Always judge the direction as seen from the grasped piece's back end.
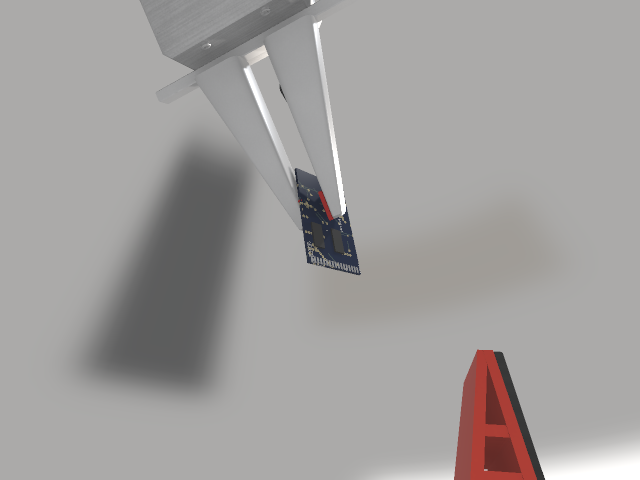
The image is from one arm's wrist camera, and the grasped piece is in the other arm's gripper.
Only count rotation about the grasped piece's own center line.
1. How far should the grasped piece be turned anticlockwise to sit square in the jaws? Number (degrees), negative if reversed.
28
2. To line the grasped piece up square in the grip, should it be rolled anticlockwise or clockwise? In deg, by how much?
Anticlockwise, 28°
